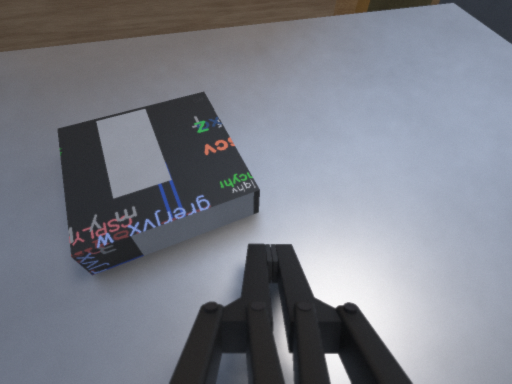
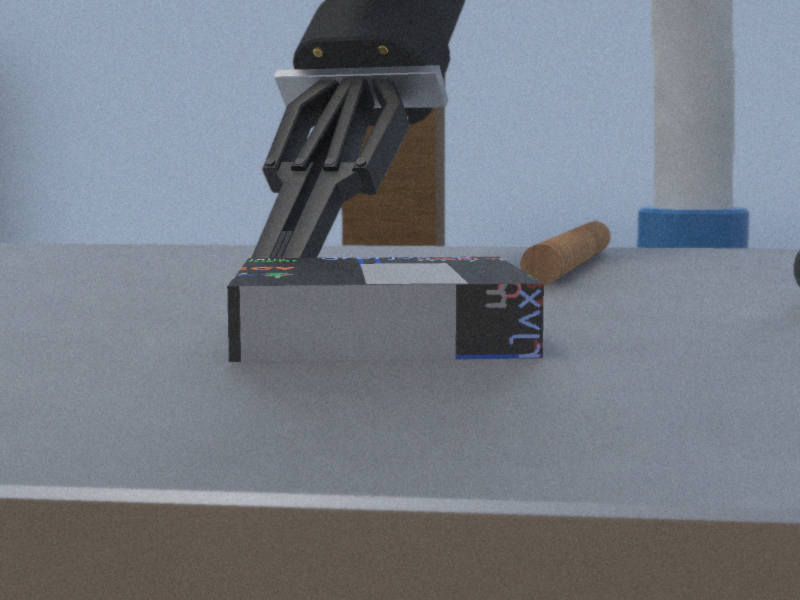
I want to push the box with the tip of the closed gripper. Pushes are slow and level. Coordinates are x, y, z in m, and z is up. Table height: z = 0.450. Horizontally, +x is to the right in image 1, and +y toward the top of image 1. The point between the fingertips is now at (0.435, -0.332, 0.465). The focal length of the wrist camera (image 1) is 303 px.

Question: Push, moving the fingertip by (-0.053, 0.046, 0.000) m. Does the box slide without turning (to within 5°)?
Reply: Yes.

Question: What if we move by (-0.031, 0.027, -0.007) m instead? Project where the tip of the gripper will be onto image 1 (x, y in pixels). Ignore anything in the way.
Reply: (215, 215)
